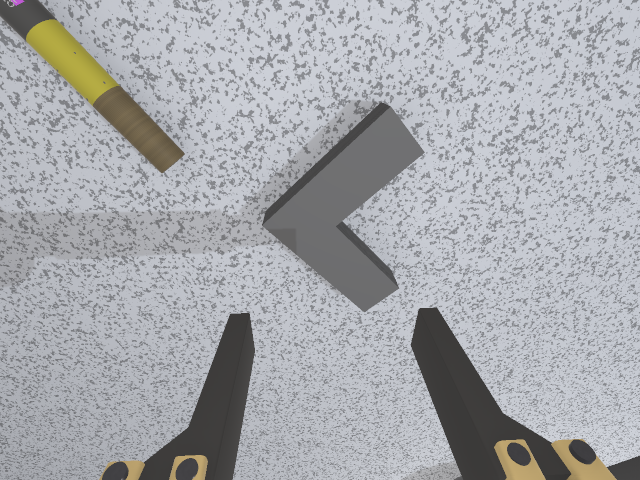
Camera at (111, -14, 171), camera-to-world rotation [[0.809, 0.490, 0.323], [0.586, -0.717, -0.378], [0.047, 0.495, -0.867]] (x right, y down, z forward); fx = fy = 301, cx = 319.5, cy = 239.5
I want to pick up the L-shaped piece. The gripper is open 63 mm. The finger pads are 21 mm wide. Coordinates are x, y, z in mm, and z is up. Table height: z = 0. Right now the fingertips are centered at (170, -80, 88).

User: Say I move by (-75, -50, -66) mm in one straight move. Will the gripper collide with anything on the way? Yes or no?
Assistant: No
